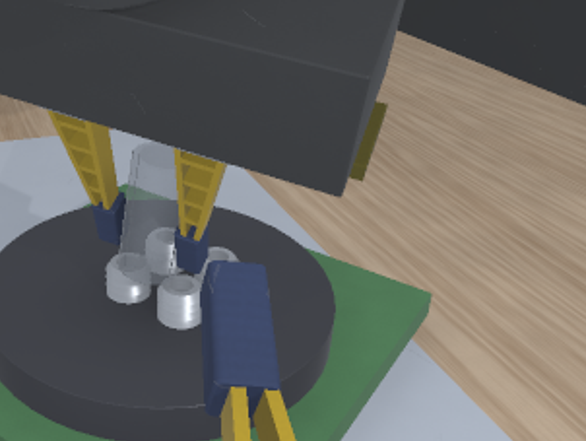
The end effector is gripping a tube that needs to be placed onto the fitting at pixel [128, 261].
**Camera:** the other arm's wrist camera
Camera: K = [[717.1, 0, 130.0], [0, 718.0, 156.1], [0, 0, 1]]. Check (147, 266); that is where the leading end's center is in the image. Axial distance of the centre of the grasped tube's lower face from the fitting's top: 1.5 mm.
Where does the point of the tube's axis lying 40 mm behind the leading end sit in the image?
(161, 174)
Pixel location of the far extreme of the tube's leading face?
(147, 249)
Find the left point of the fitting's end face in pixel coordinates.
(110, 261)
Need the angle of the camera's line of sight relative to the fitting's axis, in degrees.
57 degrees
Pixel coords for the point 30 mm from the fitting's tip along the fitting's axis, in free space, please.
(128, 192)
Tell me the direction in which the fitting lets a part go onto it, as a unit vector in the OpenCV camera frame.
[0.00, 0.91, 0.41]
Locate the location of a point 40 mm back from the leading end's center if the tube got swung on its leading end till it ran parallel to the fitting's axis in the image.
(148, 171)
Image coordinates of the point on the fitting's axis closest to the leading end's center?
(128, 258)
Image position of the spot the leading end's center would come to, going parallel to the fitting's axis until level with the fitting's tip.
(147, 270)
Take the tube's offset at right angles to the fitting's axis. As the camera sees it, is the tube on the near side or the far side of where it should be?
the near side
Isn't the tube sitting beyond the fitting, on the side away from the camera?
No
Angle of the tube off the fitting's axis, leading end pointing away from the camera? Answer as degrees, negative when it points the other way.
3
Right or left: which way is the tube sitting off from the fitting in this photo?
right
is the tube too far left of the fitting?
no
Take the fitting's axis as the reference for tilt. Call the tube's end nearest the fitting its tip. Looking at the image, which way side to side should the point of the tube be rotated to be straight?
Right
